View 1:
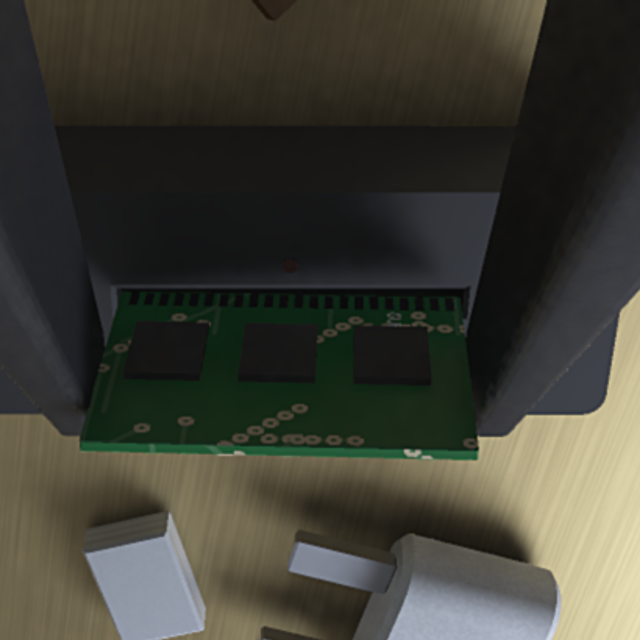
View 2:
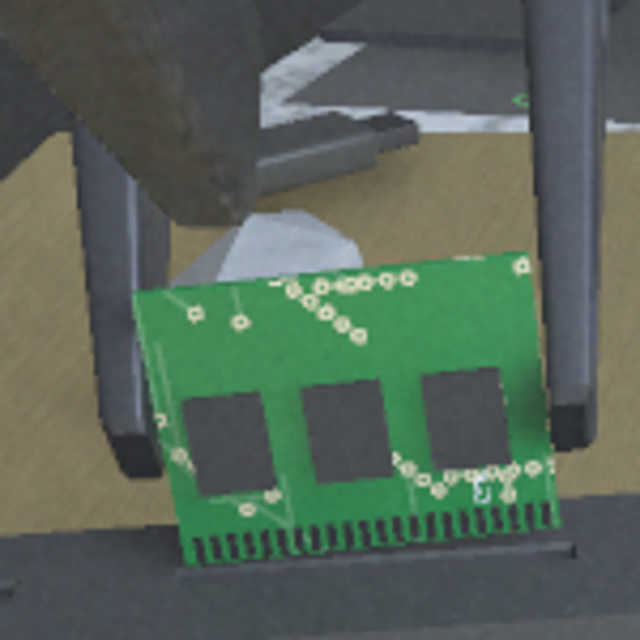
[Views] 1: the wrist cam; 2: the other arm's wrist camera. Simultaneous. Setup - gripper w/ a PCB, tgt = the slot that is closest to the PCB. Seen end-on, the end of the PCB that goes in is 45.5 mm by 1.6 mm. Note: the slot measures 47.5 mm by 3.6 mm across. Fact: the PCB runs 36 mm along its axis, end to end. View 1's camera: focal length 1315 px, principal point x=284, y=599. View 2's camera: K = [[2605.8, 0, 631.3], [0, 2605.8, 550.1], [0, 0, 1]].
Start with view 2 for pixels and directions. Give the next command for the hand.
Tilt the PCB's tail end 3 degrees right and 4 degrees away from the camera, pivoting on its leading end. Move the PCB 1.3 mm towards the camera. Then slide it straight in.
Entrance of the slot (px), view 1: x=290, y=302
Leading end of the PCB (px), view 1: x=290, y=299
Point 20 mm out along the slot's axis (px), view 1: x=290, y=367
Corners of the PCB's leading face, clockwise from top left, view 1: x=124, y=290, x=457, y=297, x=456, y=307, x=125, y=301
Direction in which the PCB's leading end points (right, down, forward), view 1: [0.04, -0.65, 0.76]
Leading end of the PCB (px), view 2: x=374, y=544
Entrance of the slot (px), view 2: x=375, y=564
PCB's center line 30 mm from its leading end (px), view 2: x=338, y=322
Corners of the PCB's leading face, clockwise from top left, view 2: x=190, y=560, x=557, y=521, x=557, y=528, x=189, y=566
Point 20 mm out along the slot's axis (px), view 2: x=359, y=412
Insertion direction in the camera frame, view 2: [0.05, 0.89, 0.45]
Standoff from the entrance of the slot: 2.0 mm
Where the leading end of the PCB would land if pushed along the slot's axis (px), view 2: x=375, y=559
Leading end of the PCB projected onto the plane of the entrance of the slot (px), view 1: x=290, y=293
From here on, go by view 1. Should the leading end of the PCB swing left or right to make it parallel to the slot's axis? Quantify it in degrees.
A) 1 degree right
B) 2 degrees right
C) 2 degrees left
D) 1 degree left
C
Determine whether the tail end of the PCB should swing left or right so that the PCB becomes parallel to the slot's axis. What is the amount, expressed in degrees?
Right, 2 degrees
